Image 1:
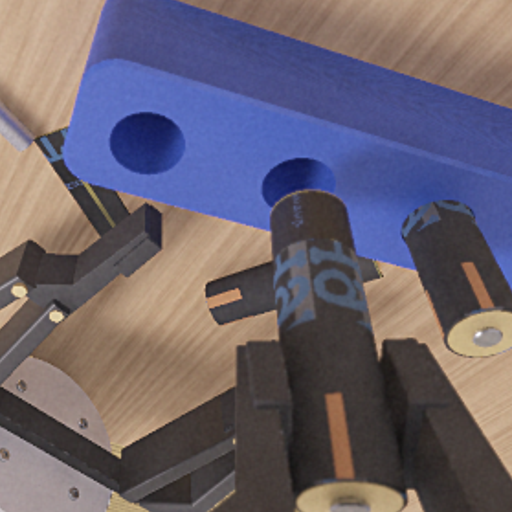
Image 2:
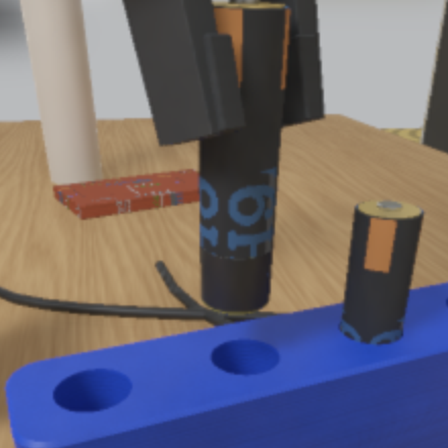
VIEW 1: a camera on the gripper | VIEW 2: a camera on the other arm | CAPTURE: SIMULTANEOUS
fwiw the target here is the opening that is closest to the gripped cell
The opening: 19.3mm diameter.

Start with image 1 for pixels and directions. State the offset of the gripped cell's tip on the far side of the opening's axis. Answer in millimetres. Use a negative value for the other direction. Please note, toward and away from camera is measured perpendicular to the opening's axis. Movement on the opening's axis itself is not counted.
-3.9

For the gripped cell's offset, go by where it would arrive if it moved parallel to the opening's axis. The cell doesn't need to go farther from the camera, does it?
Yes, it does.

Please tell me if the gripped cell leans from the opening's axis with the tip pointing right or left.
Right

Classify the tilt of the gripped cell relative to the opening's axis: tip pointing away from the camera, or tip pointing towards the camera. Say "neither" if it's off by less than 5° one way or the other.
neither

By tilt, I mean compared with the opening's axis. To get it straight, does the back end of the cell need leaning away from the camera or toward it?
Toward the camera

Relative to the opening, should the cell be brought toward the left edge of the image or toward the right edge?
It should be brought toward the left edge.
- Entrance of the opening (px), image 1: (298, 187)
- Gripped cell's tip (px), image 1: (308, 216)
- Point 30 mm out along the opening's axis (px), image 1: (315, 271)
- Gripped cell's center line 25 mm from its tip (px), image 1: (320, 301)
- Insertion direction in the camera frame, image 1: [0.04, -0.63, 0.77]
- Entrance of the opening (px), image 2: (245, 356)
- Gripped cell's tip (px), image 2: (235, 298)
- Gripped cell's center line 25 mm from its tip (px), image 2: (237, 205)
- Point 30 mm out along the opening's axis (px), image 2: (246, 251)
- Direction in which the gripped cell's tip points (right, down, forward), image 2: [-0.03, 0.81, 0.59]
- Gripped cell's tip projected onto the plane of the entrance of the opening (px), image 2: (235, 351)
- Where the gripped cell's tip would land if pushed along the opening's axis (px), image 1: (299, 175)

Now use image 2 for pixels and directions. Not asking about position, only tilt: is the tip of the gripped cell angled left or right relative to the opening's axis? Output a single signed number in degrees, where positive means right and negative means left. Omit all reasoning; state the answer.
-1
